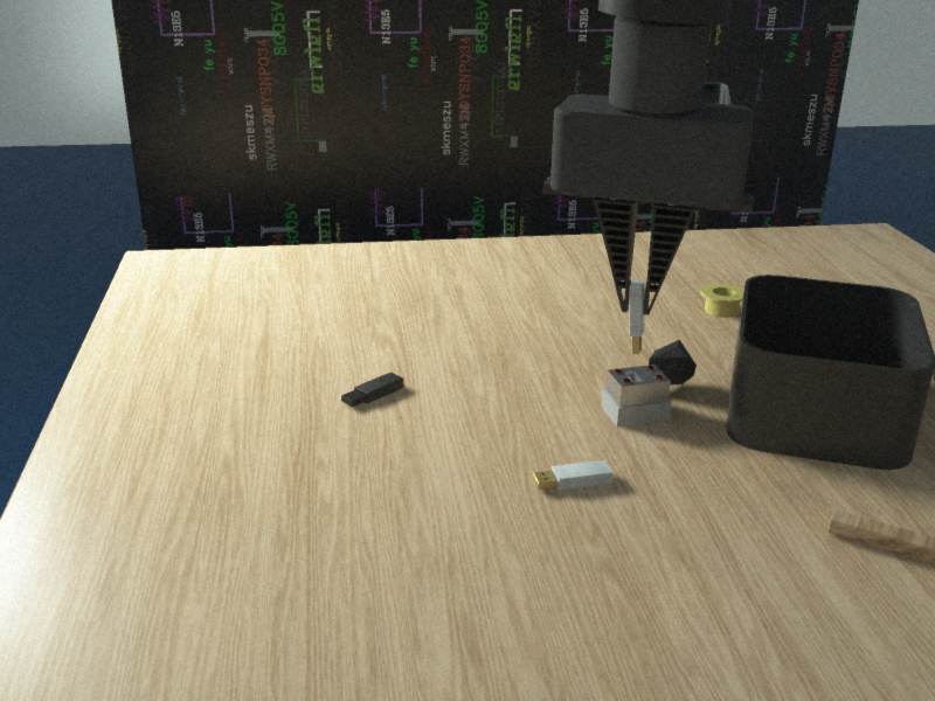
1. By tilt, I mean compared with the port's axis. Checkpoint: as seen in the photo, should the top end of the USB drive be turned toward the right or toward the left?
right
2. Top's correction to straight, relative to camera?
10° toward the camera.
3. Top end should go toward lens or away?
toward
